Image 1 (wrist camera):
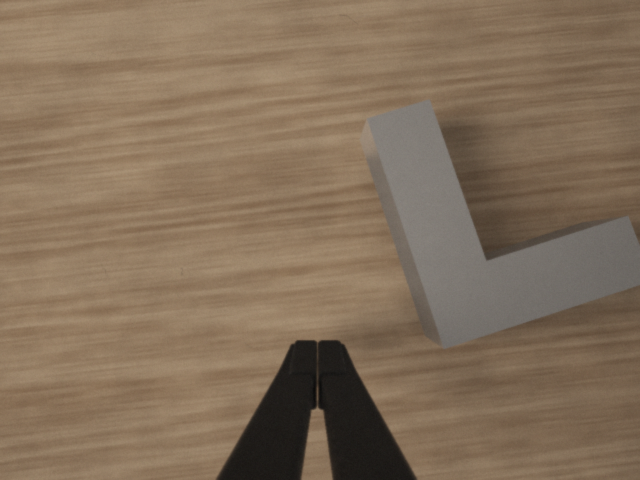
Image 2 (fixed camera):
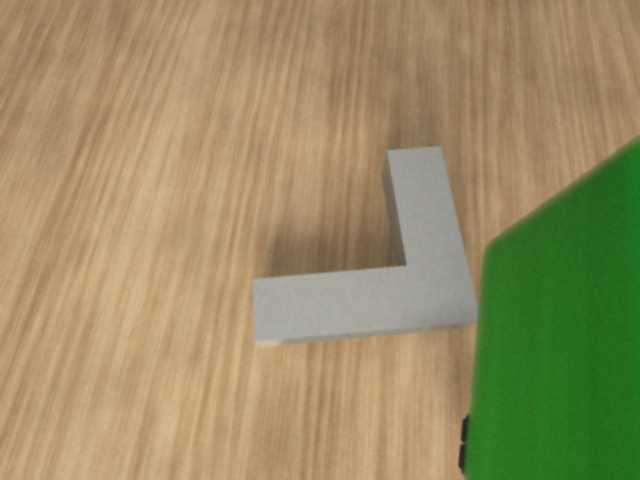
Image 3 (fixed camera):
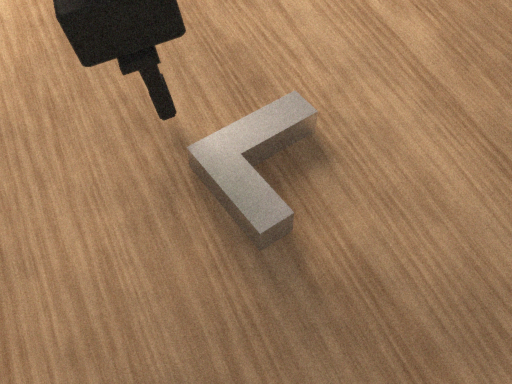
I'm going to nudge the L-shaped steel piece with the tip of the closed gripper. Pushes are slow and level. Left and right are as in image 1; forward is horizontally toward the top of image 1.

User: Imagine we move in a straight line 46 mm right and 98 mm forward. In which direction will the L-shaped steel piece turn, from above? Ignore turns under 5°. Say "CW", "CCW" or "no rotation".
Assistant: CW

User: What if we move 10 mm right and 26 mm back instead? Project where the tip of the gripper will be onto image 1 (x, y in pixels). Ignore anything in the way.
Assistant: (343, 425)
